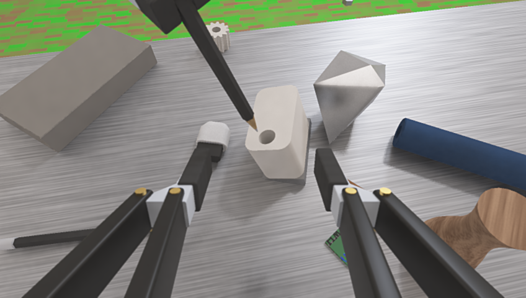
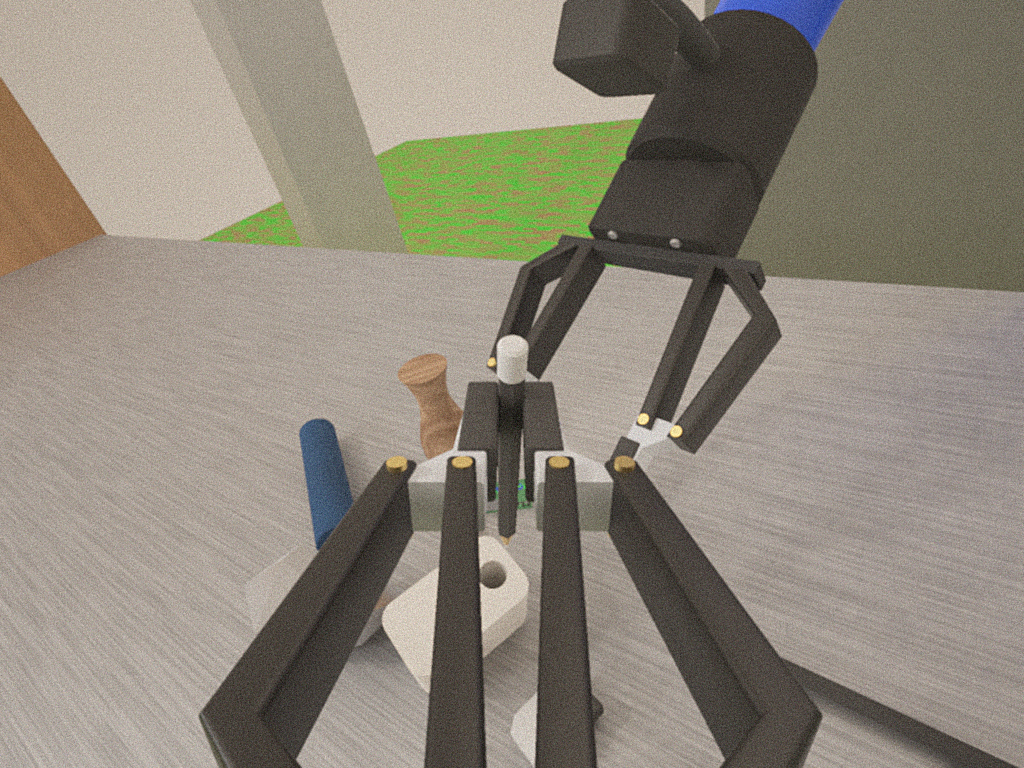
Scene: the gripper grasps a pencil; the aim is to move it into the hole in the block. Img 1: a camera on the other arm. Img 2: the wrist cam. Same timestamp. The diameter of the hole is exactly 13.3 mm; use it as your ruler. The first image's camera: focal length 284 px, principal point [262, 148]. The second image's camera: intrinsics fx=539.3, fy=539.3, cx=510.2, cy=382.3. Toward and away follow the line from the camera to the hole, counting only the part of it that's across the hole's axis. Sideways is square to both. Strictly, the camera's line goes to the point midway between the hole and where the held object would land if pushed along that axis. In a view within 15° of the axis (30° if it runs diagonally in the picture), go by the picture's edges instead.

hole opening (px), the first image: [266, 136]
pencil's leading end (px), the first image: [257, 131]
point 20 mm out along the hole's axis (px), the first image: [257, 120]
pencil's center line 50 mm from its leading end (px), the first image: [226, 79]
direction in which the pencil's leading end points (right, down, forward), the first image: [0.31, 0.51, 0.80]
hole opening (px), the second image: [492, 574]
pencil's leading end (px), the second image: [506, 547]
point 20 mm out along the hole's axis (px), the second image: [491, 558]
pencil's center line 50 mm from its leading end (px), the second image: [508, 490]
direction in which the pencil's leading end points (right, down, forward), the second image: [-0.02, 0.66, 0.75]
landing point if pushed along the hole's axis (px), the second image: [506, 562]
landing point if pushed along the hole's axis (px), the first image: [265, 146]
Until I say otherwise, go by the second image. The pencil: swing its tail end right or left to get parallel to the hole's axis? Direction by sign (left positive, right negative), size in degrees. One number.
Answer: 1.3
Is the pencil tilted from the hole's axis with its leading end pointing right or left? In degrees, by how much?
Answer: left, 1.3°
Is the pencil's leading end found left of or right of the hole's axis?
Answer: right
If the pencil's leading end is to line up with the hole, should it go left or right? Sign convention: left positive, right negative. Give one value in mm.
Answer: 6.5
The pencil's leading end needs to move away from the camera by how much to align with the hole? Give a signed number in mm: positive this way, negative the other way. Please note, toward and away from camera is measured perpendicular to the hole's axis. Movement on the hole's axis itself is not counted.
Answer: -5.5
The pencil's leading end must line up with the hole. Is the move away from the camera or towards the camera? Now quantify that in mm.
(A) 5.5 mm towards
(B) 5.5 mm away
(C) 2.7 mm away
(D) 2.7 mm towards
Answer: A
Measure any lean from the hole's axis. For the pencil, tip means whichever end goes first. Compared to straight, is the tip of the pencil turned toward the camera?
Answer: Yes
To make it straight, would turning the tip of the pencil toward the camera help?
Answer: No
